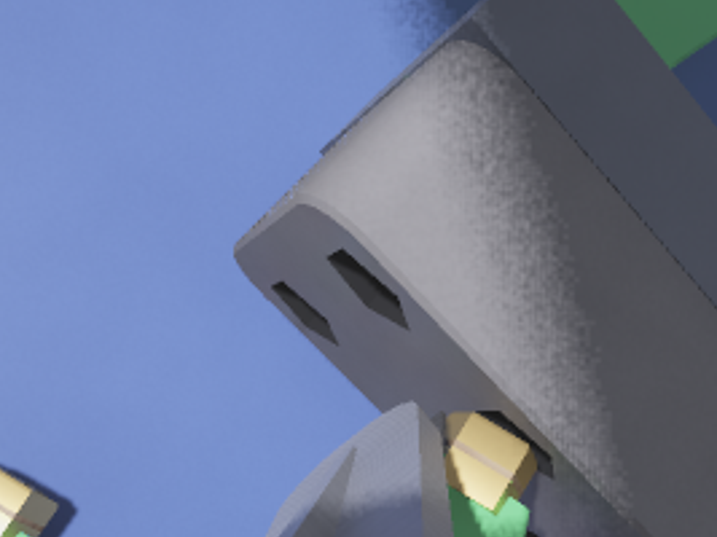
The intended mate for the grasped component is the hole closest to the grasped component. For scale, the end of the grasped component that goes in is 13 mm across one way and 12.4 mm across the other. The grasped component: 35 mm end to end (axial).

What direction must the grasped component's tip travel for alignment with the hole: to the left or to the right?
right

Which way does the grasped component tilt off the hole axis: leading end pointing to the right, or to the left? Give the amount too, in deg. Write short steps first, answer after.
Leading end at (497, 435)
10 mm back along its center line: (456, 503)
If it were straight, that would be at (444, 494)
The difference has a component of 15.0 px to the right
At about 8.15 px/mm, that's 15.0 / 8.15 = 1.8 mm
Its rear end leans asin(1.8 / 10) = 10° that way, so its leading end points to the left
Answer: left, 10°
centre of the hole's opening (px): (517, 442)
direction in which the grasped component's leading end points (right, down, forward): [0.50, -0.85, 0.15]
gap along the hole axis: 1.4 mm
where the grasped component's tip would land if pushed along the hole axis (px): (504, 426)
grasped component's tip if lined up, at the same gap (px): (510, 450)
